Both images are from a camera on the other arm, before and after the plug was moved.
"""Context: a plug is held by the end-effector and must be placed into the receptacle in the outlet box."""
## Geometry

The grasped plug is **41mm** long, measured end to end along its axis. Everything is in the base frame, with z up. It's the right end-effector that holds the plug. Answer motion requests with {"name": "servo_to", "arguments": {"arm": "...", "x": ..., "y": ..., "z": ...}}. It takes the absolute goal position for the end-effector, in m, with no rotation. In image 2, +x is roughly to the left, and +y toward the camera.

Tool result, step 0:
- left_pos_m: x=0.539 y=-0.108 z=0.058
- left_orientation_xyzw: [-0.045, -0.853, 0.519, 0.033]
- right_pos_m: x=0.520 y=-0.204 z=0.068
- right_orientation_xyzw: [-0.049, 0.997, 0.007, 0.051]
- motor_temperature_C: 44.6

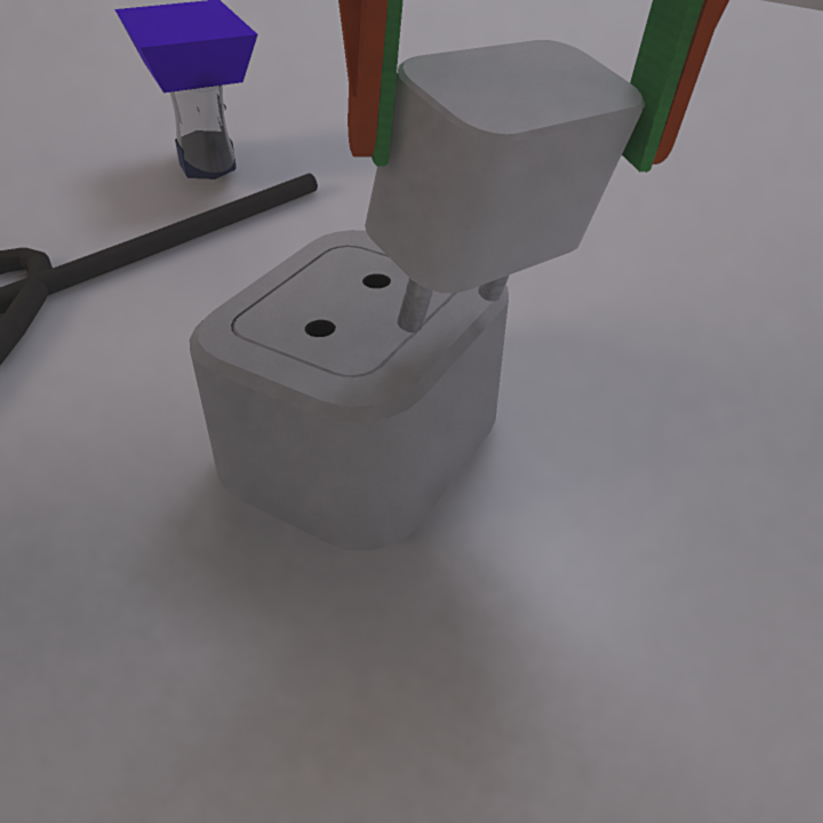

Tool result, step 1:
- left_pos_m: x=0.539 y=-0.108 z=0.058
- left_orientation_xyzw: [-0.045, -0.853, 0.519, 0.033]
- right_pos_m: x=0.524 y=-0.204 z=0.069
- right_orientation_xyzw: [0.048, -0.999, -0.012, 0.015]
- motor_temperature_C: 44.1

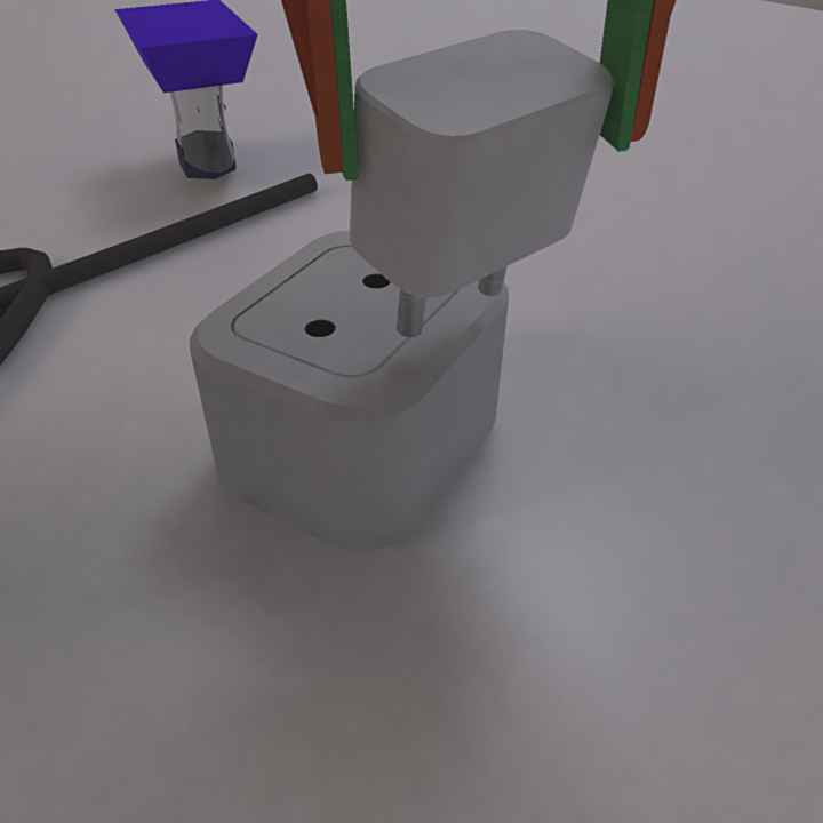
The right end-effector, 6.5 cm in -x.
{"name": "servo_to", "arguments": {"arm": "right", "x": 0.459, "y": -0.204, "z": 0.069}}
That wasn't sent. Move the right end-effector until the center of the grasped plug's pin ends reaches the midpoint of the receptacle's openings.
{"name": "servo_to", "arguments": {"arm": "right", "x": 0.541, "y": -0.215, "z": 0.064}}
